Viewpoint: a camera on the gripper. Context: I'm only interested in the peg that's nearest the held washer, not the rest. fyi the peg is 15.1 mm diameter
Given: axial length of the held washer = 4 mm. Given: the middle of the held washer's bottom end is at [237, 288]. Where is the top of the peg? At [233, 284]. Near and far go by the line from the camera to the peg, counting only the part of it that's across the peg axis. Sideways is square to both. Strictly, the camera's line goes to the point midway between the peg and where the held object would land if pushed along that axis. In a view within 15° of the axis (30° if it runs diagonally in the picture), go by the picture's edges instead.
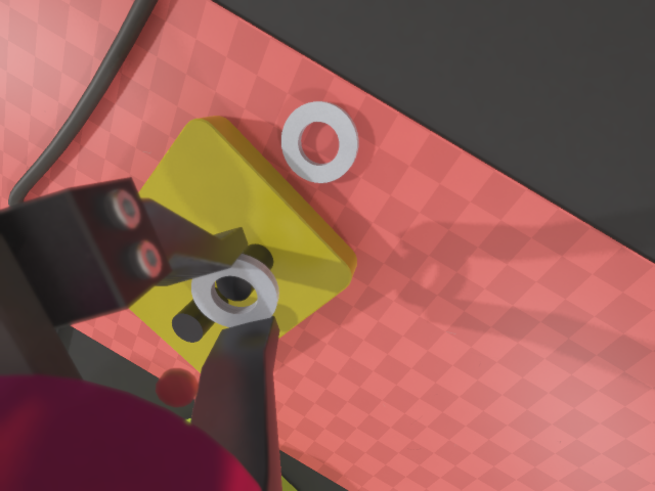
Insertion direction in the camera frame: [0.24, -0.41, 0.88]
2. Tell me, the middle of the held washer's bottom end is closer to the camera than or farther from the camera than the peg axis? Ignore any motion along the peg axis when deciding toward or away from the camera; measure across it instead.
Closer
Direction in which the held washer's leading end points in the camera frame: [0.07, -0.51, 0.86]
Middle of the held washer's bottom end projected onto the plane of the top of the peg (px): [242, 282]
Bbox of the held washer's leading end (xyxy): [195, 252, 279, 321]
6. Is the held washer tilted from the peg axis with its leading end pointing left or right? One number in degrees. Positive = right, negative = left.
-11
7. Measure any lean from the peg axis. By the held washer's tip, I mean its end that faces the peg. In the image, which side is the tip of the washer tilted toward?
Left
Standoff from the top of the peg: 4.8 mm
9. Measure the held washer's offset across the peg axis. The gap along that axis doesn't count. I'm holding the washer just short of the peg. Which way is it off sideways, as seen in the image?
Right.
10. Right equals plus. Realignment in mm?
-2.1 mm
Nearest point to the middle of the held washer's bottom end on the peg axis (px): [227, 290]
